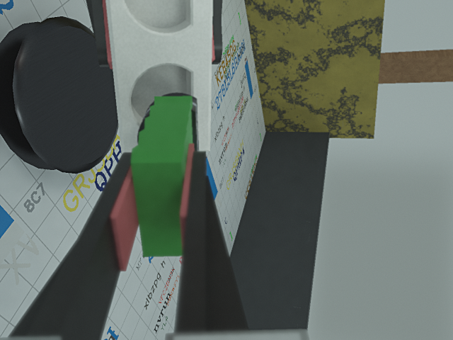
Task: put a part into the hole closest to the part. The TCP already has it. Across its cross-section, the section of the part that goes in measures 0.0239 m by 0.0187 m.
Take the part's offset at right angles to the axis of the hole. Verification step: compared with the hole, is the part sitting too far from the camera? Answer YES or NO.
YES
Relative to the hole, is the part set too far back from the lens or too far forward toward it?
Too far back from the lens, 7 mm.
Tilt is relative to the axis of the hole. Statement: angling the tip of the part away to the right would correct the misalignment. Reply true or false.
false
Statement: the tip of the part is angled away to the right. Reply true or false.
true
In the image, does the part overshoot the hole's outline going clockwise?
No.
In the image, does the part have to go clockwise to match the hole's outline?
Yes.
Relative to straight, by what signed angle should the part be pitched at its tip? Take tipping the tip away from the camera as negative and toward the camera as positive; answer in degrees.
+4°
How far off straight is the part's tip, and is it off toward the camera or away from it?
4°, away from the camera
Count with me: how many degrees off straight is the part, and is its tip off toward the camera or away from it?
4 degrees, away from the camera.
